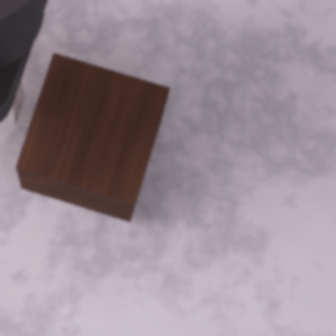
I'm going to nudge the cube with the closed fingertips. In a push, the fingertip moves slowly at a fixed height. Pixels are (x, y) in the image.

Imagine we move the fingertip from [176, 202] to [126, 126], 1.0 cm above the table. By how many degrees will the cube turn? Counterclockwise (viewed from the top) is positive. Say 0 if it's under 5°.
19
